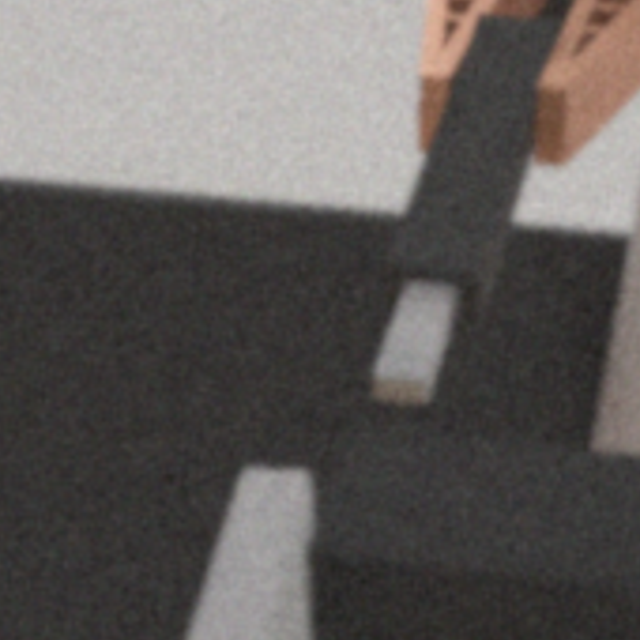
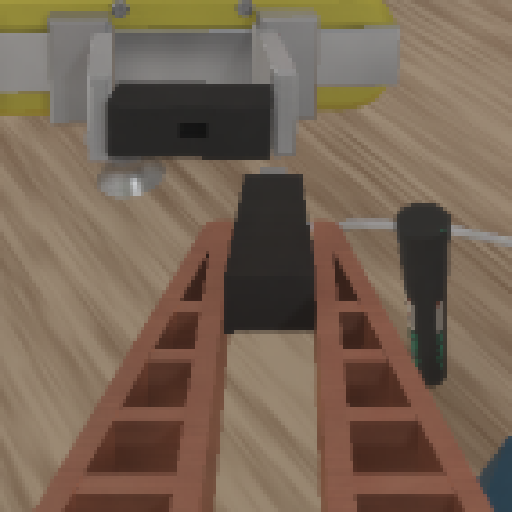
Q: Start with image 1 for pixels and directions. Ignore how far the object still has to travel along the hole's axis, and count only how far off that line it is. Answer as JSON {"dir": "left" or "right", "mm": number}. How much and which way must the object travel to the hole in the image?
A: {"dir": "right", "mm": 16.5}
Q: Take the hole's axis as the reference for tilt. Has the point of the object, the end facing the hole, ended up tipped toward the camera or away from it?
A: Away from it
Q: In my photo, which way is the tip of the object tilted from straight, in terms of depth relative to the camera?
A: Away from the camera
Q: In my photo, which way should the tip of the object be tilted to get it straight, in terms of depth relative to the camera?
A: Toward the camera
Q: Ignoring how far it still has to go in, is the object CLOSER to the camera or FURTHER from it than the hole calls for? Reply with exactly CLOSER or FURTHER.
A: FURTHER
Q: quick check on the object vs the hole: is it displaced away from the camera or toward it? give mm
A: away from the camera, 7.2 mm
